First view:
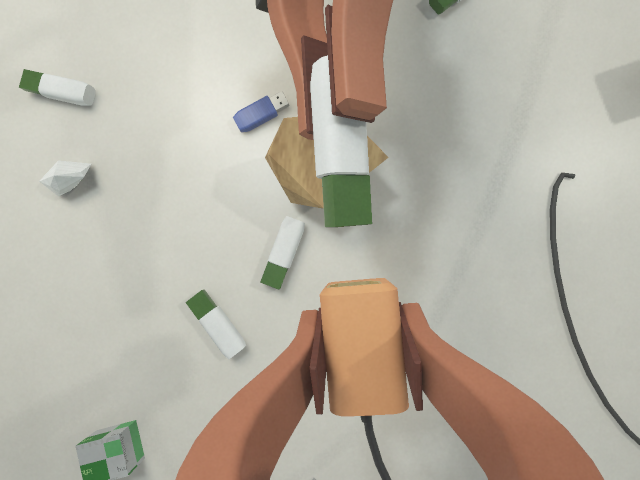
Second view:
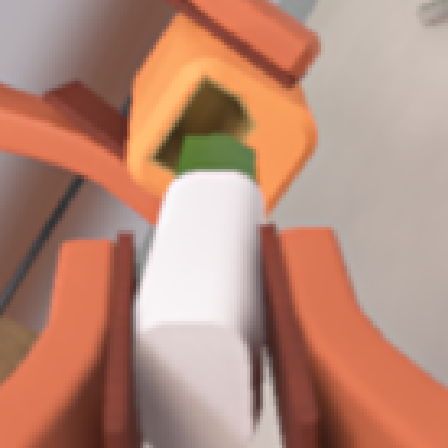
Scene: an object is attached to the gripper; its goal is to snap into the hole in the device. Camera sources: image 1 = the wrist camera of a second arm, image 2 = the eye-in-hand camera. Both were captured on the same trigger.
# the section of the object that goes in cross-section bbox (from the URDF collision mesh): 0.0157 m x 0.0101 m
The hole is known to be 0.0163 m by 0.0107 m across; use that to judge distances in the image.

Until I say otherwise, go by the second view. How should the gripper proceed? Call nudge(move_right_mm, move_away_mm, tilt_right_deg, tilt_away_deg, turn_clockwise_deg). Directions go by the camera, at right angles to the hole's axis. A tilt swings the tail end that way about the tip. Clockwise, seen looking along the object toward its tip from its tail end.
nudge(-1.9, -0.4, 6, 2, 36)

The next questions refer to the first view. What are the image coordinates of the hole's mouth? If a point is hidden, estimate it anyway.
(353, 283)

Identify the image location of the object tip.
(345, 226)

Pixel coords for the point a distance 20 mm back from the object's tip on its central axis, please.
(342, 168)

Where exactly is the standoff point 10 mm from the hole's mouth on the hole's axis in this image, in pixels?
(351, 254)

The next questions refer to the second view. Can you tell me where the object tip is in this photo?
(224, 185)

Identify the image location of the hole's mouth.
(205, 136)

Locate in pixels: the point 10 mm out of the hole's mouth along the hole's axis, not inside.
(208, 158)

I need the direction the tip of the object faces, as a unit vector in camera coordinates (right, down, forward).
[0.17, -0.24, 0.96]

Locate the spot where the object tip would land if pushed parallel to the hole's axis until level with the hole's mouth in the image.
(217, 137)

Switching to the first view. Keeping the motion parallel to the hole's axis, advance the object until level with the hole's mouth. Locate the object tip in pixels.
(351, 283)

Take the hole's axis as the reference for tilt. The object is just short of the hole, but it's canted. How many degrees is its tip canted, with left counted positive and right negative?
+2°

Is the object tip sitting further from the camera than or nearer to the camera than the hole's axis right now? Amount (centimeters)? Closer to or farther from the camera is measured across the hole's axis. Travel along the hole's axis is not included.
0.17 cm further
